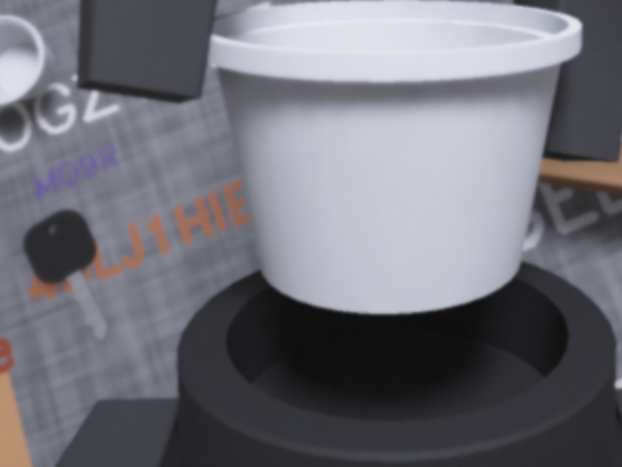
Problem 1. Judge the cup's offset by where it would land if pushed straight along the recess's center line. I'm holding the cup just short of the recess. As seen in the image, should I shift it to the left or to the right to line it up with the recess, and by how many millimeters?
To the right, 0.6 mm
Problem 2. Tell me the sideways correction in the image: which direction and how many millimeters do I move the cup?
Right, 0.6 mm
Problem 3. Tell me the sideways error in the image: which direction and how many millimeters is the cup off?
Left, 0.6 mm
